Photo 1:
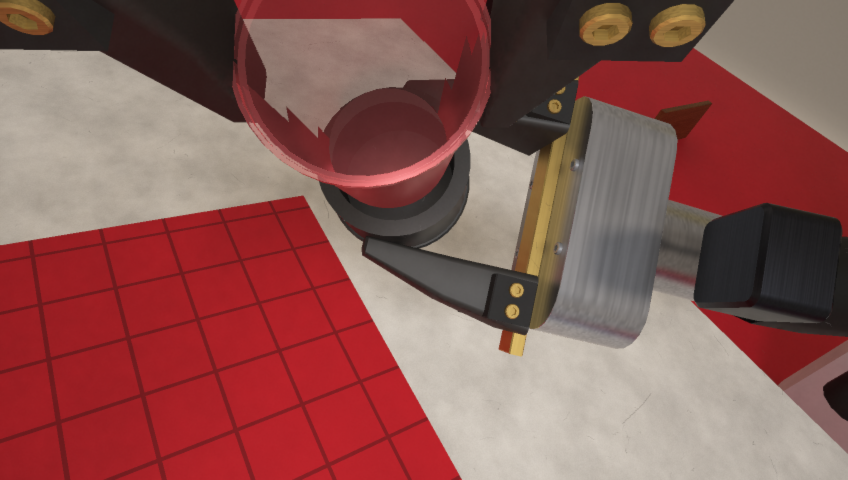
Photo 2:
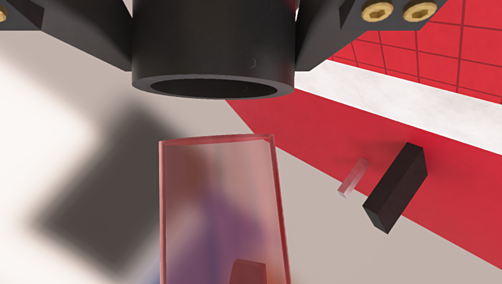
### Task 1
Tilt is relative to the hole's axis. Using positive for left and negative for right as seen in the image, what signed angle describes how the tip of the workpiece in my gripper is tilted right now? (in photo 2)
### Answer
5°

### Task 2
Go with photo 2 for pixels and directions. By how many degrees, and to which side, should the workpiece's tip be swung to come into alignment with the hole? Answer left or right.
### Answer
5 degrees, right

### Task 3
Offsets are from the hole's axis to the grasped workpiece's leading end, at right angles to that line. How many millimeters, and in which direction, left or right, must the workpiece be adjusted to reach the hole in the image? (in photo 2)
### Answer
1.1 mm, left

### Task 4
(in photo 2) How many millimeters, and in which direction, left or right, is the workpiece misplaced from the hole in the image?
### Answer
1.1 mm, right

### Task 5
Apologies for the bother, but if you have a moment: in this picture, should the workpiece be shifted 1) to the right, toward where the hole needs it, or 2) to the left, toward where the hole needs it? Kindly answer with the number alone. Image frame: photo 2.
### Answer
2

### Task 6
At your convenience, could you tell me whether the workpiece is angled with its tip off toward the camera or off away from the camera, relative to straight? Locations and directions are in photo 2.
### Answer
Away
